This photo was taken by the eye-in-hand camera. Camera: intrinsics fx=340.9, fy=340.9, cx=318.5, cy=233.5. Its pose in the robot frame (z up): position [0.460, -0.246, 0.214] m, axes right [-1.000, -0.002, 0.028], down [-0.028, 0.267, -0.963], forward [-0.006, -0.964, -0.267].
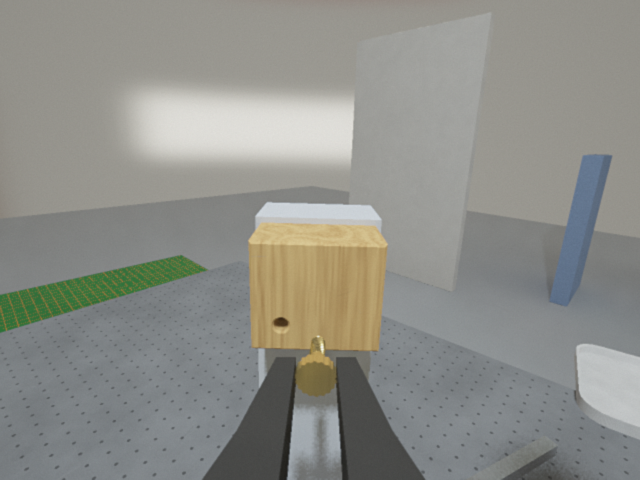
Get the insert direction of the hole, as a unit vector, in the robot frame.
[0.00, -1.00, 0.00]
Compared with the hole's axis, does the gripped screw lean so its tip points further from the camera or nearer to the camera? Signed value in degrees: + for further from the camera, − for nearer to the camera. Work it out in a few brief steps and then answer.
Tip at [318, 342]
20 mm back along its center line: [315, 375]
If it were straight, that would be at [317, 375]
The difference has a component of 0.7 px further from the camera
At about 2.48 px/mm, that's 0.7 / 2.48 = 0.3 mm
Its back end leans asin(0.3 / 20) = 1° that way, so its tip points nearer to the camera
Answer: -1
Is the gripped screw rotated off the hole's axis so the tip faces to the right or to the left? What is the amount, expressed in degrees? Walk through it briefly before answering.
Tip at [318, 342]
20 mm back along its center line: [315, 375]
If it were straight, that would be at [317, 375]
The difference has a component of 2.0 px to the left
At about 2.9 px/mm, that's 2.0 / 2.9 = 0.7 mm
Its back end leans asin(0.7 / 20) = 2° that way, so its tip points to the right
Answer: 2° right
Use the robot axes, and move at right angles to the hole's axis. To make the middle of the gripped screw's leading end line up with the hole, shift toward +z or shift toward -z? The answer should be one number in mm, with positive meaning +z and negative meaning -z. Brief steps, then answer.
Move to the right ≈ -15.8 mm, along [-1.00, 0.00, -0.08]
Move further from the camera ≈ -2.1 mm, along [0.08, 0.00, -1.00]
z: -15.8 × -0.08 + -2.1 × -1.0 = 3.4 mm
Answer: 3.4
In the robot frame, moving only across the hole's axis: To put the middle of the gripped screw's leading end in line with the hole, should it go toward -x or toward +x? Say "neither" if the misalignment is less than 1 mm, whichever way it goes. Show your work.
Move to the right ≈ -15.8 mm, along [-1.00, 0.00, -0.08]
Move further from the camera ≈ -2.1 mm, along [0.08, 0.00, -1.00]
x: -15.8 × -1.0 + -2.1 × 0.08 = 15.6 mm
Answer: +x
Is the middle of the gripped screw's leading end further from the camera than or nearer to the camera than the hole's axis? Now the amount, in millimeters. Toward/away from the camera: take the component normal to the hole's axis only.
2.1 mm further
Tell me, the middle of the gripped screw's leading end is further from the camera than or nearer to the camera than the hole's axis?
further
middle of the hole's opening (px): [280, 325]
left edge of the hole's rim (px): [273, 324]
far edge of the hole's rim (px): [280, 332]
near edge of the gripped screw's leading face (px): [318, 335]
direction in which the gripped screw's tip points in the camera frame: [0.04, -0.28, 0.96]
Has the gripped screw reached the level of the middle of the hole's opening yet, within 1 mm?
no
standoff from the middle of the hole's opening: 6.3 mm
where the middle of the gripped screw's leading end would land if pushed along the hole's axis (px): [318, 333]
